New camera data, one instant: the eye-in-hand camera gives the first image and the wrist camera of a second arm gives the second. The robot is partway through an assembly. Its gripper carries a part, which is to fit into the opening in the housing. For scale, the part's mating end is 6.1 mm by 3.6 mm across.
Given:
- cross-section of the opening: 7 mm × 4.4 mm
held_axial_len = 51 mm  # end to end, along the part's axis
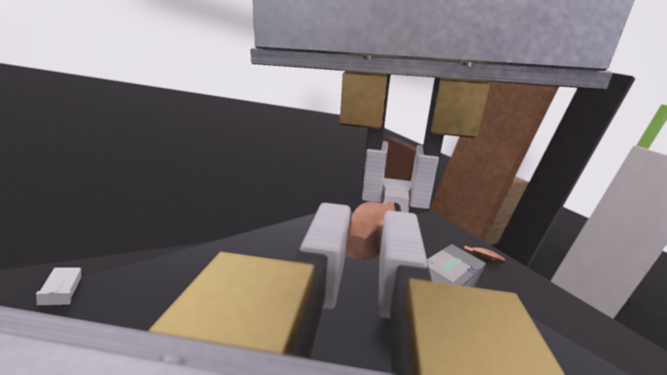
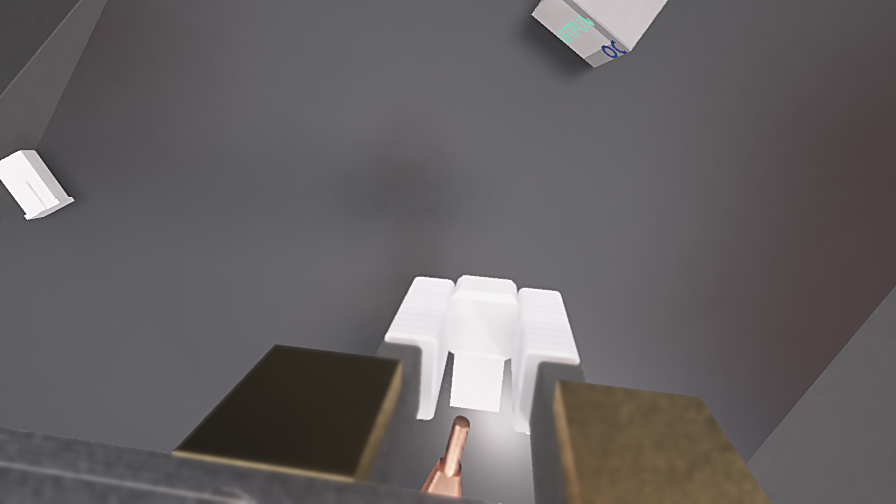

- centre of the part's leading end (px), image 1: [389, 208]
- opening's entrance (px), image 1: [394, 211]
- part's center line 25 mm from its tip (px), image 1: [376, 223]
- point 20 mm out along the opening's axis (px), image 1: [394, 230]
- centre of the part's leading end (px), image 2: [462, 421]
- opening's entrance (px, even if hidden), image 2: [475, 394]
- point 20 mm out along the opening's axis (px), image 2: [467, 478]
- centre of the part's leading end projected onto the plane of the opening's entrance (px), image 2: [464, 398]
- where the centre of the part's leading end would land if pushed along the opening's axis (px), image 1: [390, 204]

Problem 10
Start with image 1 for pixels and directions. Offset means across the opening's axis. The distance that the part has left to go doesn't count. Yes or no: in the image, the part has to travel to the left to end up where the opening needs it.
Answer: No

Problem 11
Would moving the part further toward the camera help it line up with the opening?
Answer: No

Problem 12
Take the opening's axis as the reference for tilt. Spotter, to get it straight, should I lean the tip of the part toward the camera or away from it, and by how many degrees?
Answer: Toward the camera, 8°

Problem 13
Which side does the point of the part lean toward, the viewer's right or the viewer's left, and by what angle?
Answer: The viewer's right, 9°

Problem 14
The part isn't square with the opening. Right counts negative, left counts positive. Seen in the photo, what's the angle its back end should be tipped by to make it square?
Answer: -9°
